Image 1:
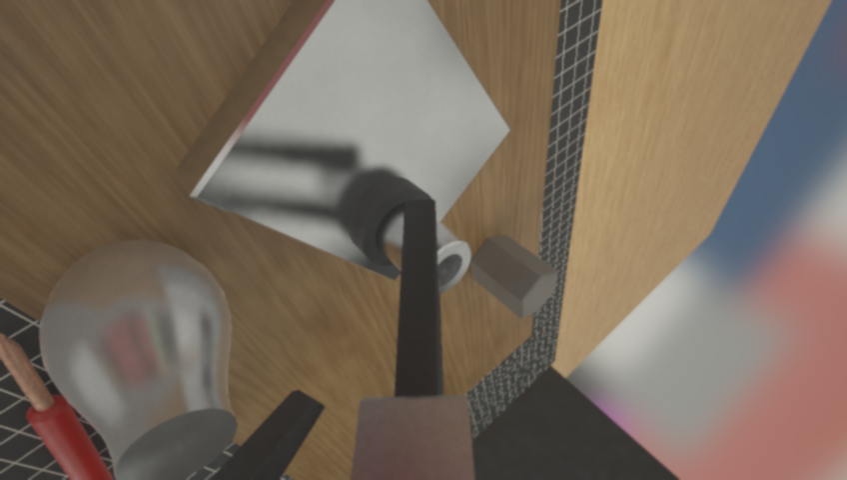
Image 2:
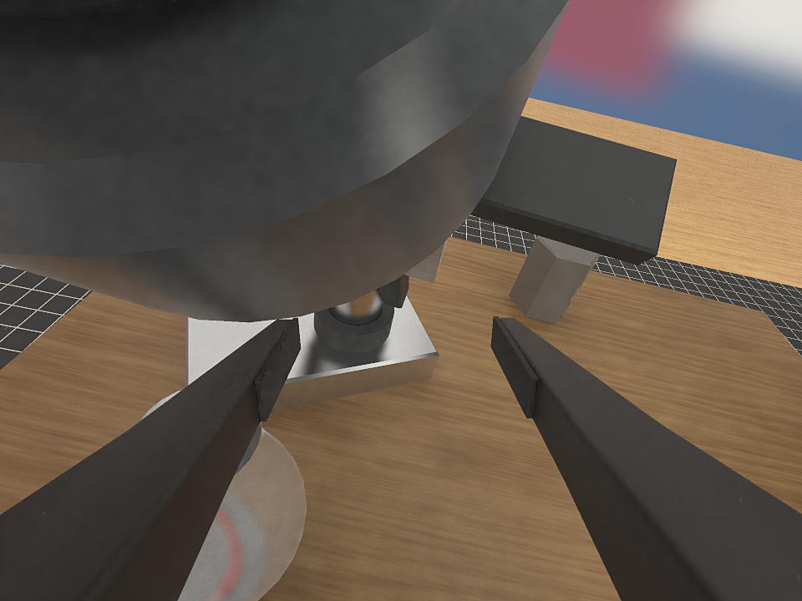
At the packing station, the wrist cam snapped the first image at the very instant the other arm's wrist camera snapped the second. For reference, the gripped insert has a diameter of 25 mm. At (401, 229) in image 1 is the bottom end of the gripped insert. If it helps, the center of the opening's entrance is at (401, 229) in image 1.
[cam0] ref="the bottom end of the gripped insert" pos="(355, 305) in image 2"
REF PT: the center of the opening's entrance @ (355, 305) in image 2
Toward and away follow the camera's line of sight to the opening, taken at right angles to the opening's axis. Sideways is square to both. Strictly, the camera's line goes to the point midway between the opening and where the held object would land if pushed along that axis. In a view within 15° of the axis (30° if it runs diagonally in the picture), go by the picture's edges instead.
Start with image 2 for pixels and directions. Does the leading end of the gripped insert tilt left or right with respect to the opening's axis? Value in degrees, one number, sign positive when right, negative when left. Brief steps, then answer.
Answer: Leading end at (355, 305)
10 mm back along its center line: (357, 289)
If it were straight, that would be at (357, 289)
The difference has a component of 0.1 px right
At about 2.24 px/mm, that's 0.1 / 2.24 = 0.0 mm
Its rear end leans asin(0.0 / 10) = 0° that way
=> 0
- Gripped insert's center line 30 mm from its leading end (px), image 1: (447, 270)
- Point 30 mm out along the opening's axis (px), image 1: (447, 269)
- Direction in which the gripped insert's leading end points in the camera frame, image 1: [-0.61, -0.52, 0.60]
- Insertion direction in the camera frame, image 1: [-0.61, -0.52, 0.60]
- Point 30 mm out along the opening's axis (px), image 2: (362, 253)
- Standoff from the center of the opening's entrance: 0.2 mm
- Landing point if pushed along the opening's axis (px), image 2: (355, 305)
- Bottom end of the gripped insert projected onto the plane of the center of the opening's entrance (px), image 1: (401, 229)
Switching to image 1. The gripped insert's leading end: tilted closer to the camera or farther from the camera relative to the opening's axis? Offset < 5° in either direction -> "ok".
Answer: ok
